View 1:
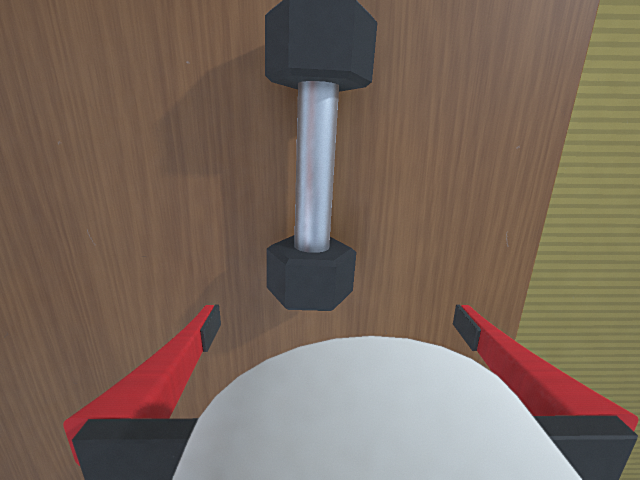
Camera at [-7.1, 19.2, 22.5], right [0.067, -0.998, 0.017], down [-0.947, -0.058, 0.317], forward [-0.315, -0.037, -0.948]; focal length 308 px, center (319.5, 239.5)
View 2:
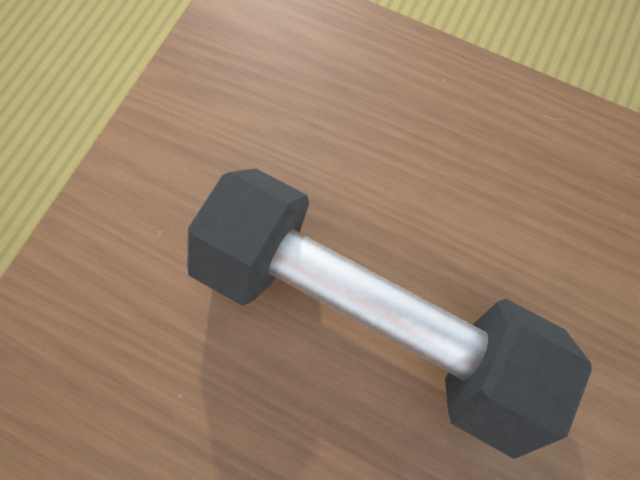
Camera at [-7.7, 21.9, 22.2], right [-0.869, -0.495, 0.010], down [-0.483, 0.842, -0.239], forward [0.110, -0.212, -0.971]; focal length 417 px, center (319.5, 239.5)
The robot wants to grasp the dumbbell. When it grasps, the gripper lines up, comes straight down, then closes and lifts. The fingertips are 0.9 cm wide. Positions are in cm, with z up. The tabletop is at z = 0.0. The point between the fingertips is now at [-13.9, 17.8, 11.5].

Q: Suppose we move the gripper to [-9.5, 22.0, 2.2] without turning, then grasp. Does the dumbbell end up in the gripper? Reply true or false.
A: true
